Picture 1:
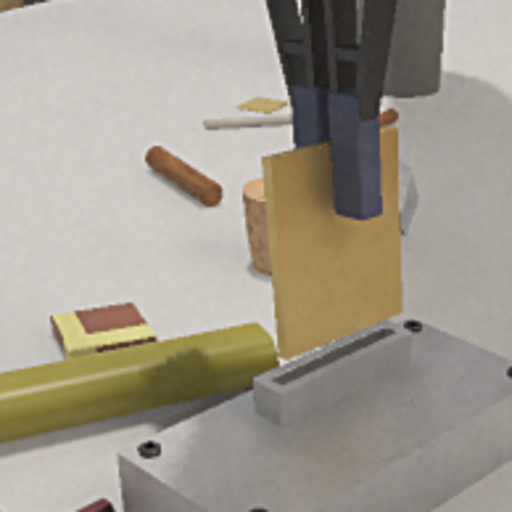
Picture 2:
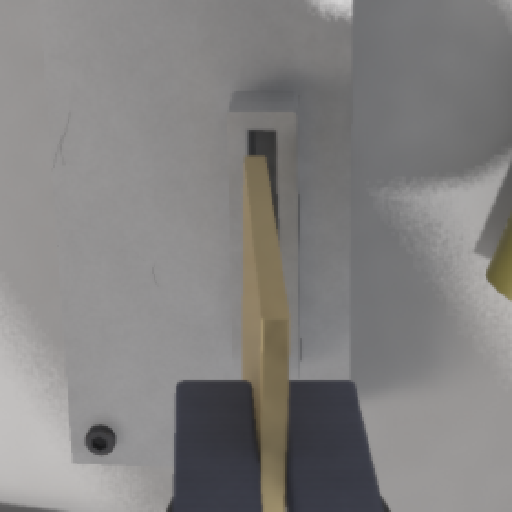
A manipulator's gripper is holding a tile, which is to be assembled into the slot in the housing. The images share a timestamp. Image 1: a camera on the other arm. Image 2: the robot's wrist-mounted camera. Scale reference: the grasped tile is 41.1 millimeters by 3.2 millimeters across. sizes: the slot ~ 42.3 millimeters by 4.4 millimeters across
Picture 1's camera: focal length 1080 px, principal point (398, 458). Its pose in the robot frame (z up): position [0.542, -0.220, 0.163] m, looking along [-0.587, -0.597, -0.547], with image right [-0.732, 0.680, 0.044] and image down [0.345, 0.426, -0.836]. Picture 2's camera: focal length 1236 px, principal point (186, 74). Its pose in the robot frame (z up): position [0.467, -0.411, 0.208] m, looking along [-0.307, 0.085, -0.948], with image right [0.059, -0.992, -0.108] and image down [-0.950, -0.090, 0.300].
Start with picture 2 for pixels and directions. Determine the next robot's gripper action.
Tilt the tile's tail end 6 degrees to the left, pivoting on its leading end. Shift the tile 1 mm to the right and 1 mm nearer to the camera. Then guide it straight in.
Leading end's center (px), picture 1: (343, 334)
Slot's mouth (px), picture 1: (336, 354)
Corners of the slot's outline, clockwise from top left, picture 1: (269, 378), (385, 326), (397, 331), (282, 385)
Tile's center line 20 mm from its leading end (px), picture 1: (339, 258)
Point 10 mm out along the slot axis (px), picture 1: (336, 319)
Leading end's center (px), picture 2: (253, 280)
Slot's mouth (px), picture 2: (263, 257)
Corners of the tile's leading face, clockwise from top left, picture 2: (243, 155), (265, 155), (261, 397), (241, 397)
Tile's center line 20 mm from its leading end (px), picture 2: (260, 348)
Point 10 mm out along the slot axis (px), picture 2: (260, 287)
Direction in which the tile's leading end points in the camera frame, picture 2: [0.00, -0.31, 0.95]
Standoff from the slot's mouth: 6 mm
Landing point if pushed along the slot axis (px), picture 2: (255, 263)
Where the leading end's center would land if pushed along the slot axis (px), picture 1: (342, 354)
